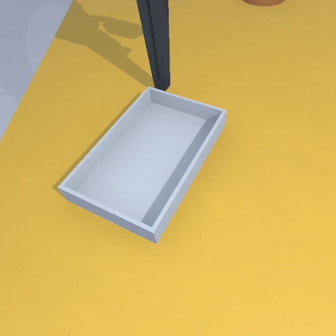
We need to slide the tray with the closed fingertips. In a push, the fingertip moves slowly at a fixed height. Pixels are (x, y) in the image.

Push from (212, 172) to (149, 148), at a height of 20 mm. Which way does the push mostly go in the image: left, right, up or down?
left

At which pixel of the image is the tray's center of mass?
(152, 155)

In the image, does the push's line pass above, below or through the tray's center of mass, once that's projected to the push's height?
Through it

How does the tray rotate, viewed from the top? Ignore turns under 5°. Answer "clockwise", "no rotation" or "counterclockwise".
no rotation
